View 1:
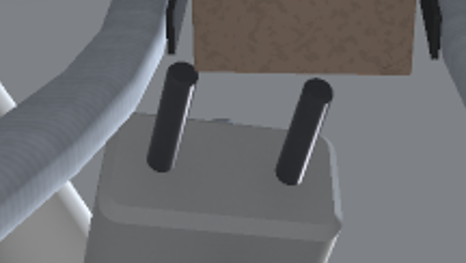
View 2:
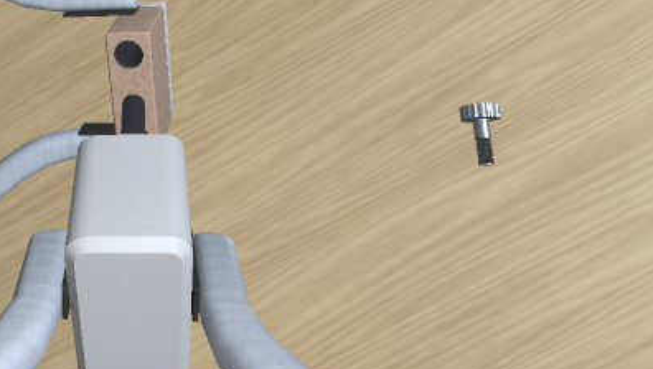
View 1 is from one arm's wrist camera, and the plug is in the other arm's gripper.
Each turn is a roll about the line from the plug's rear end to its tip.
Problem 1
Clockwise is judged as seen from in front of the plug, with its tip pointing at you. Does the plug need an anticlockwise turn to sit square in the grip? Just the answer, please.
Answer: Yes
